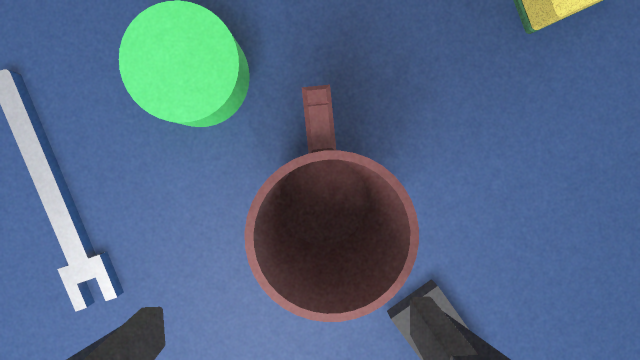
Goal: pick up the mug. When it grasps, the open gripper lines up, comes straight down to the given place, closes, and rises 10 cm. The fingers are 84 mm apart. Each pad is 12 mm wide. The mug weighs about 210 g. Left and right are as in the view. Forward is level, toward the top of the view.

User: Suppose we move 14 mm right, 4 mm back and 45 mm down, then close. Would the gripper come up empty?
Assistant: Yes.

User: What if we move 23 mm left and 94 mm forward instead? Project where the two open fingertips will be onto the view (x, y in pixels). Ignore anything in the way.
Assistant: (79, 40) and (345, 34)

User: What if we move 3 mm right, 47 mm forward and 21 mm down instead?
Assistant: (192, 182) and (403, 176)

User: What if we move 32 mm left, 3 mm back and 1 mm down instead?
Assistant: (71, 334) and (316, 325)

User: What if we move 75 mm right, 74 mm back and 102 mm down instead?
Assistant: (347, 347) and (468, 342)

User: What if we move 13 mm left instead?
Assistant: (126, 326) and (372, 317)

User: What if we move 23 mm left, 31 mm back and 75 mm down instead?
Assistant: (186, 308) and (330, 303)

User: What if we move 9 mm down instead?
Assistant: (176, 313) and (402, 304)
